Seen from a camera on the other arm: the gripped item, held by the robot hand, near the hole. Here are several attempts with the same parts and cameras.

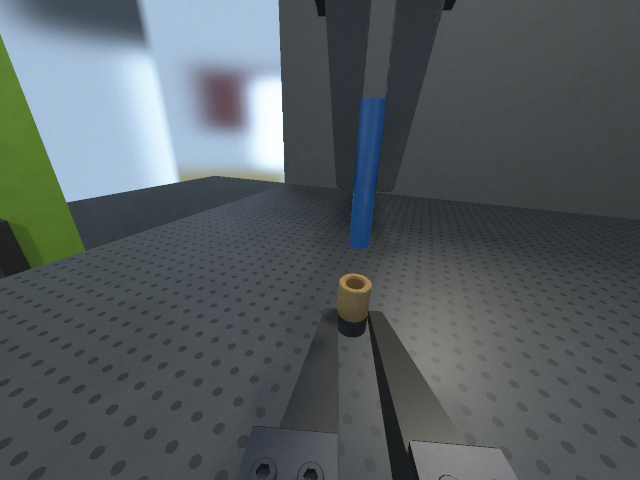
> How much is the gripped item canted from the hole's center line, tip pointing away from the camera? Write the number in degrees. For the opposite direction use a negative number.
0
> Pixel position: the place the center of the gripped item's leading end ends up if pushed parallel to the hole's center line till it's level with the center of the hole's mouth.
[355, 282]
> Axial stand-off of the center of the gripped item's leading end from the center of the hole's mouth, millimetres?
17.5 mm

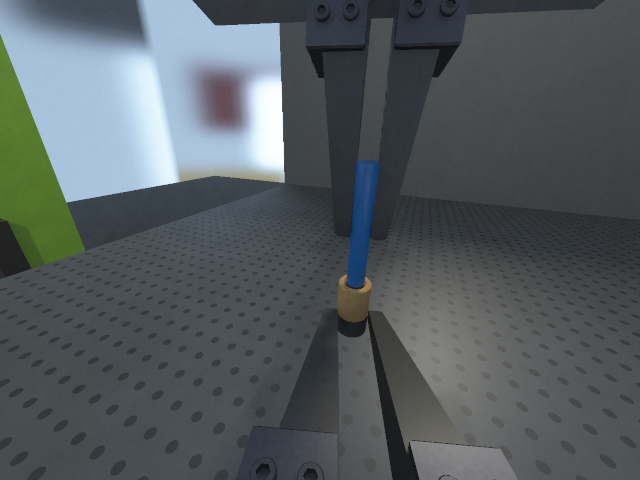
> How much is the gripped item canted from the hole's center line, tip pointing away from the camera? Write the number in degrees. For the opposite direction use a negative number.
0
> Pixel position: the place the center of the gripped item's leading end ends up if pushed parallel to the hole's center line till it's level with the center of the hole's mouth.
[355, 282]
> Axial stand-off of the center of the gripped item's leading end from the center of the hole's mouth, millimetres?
0.2 mm

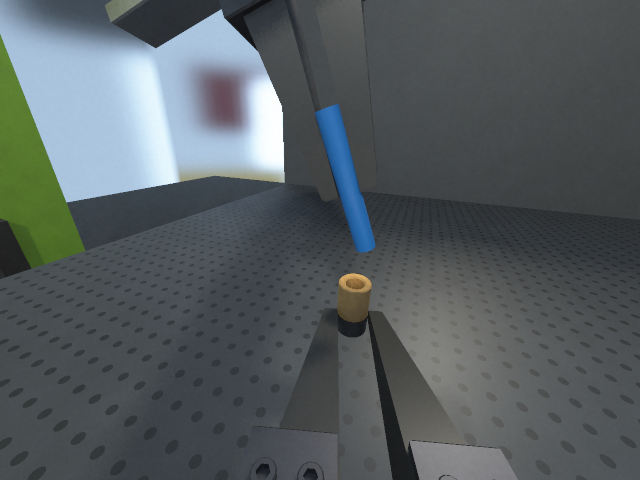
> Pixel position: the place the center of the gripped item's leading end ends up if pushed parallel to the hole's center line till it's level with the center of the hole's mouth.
[361, 285]
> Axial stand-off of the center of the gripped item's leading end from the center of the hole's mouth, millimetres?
17.5 mm

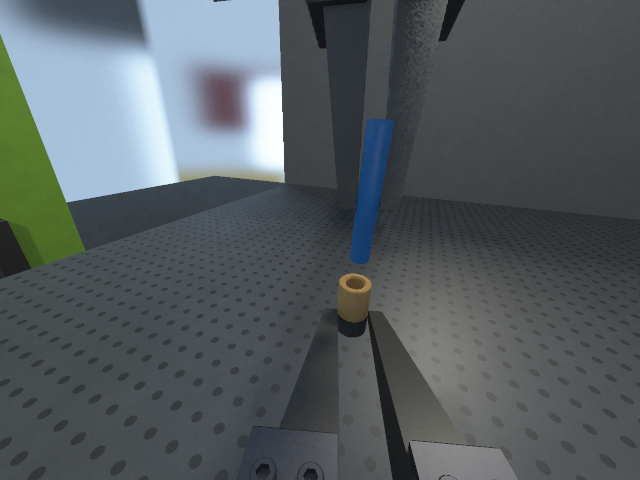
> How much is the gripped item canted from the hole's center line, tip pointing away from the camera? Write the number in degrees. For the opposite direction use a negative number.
+8
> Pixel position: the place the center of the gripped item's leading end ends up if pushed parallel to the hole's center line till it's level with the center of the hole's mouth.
[356, 284]
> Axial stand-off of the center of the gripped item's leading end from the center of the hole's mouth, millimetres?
12.4 mm

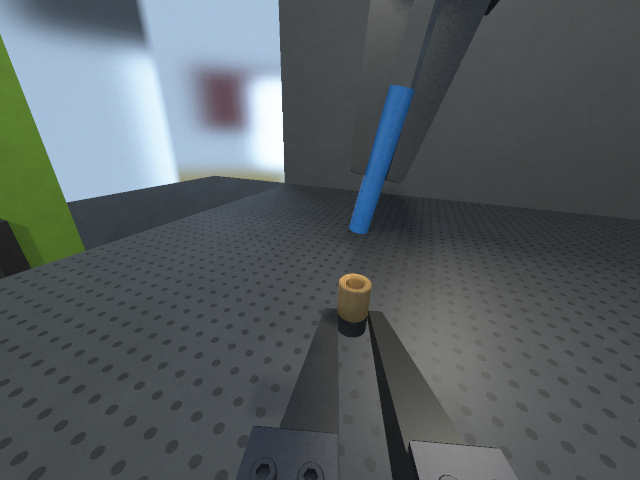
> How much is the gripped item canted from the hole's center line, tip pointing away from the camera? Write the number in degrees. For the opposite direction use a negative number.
+1
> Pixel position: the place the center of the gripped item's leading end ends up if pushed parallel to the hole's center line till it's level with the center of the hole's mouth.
[353, 275]
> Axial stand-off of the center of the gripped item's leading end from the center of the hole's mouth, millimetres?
21.4 mm

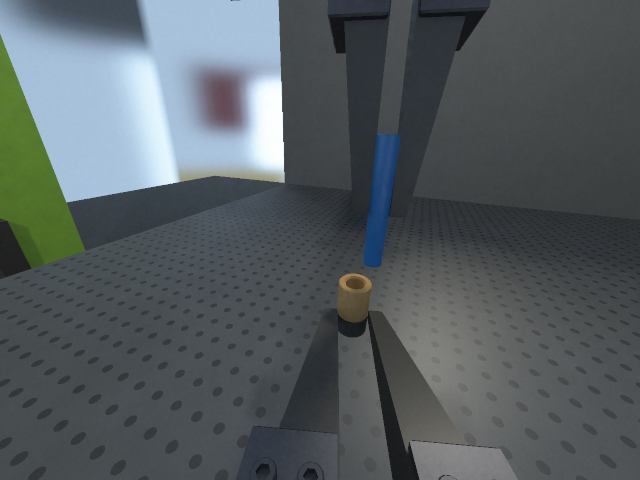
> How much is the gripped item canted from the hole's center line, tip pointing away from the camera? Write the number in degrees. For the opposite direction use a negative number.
0
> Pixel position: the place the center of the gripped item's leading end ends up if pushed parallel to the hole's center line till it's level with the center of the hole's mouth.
[369, 279]
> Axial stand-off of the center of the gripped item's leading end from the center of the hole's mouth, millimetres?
8.0 mm

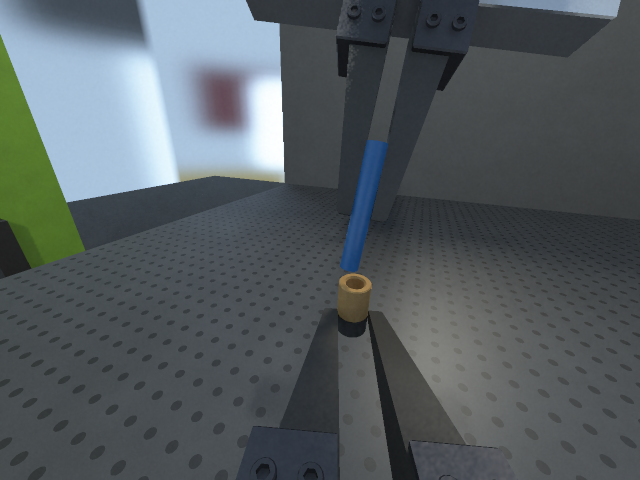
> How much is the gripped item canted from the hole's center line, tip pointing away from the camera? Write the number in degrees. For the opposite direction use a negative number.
-12
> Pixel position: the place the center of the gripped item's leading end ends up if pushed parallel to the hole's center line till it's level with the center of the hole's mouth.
[347, 281]
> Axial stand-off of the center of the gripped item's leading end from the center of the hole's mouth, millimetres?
6.6 mm

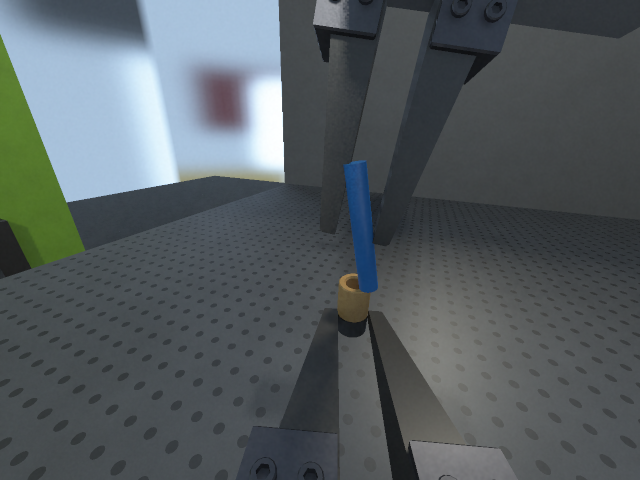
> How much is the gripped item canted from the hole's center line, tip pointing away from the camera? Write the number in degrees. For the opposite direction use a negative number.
-1
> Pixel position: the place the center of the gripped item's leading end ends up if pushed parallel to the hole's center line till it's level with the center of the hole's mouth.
[368, 288]
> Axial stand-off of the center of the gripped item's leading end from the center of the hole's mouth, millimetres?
0.9 mm
